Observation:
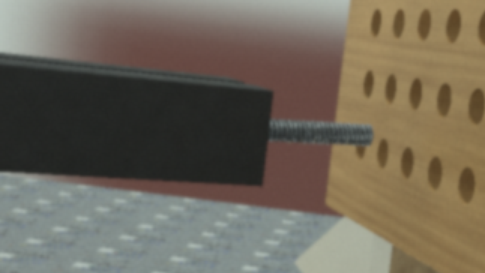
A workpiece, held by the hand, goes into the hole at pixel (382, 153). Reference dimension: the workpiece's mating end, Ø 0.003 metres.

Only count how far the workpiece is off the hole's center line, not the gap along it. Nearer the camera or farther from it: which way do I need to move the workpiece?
Farther from it.
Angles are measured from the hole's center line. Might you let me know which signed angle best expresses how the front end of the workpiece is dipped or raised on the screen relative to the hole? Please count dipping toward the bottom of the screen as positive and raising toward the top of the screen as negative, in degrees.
-2°
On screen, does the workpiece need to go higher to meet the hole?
No
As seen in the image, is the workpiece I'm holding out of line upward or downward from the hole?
upward
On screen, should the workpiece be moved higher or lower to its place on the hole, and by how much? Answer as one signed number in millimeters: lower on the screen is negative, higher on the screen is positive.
-2 mm
